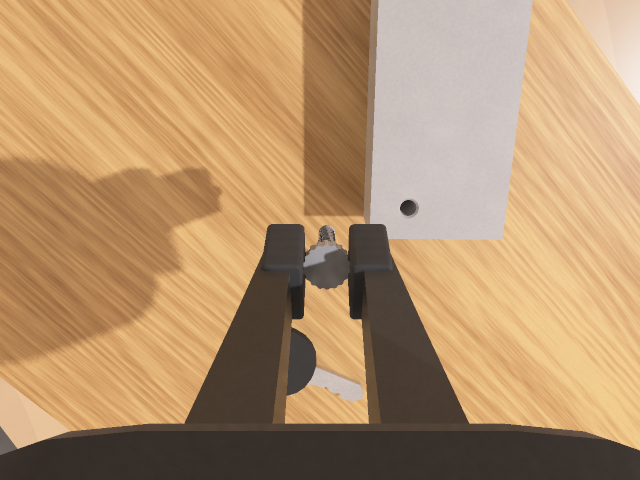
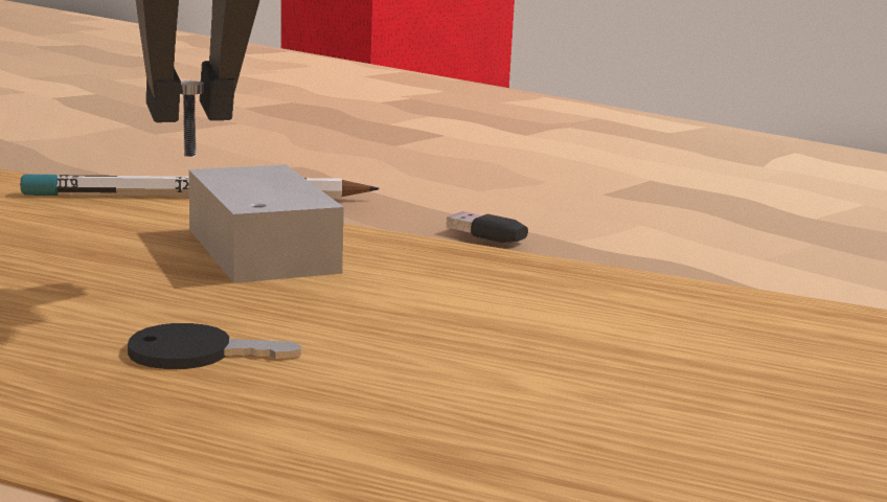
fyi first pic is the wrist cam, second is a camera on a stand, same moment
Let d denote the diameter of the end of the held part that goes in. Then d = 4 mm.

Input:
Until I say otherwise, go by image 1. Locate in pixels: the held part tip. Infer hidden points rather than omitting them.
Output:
(326, 232)
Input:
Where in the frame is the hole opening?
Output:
(408, 208)
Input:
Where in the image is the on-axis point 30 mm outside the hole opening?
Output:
(429, 243)
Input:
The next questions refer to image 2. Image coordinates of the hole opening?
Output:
(257, 205)
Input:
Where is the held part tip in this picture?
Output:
(190, 155)
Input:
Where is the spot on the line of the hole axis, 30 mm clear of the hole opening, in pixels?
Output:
(257, 116)
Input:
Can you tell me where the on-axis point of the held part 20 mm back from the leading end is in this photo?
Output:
(189, 93)
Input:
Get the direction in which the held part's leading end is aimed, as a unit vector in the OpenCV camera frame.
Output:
[-0.05, 0.96, 0.29]
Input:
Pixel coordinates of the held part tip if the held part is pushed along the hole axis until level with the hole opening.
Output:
(190, 210)
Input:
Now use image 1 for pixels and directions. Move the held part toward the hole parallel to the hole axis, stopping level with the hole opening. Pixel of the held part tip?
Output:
(326, 212)
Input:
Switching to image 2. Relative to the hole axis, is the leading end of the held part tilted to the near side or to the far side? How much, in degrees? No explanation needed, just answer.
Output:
0 degrees
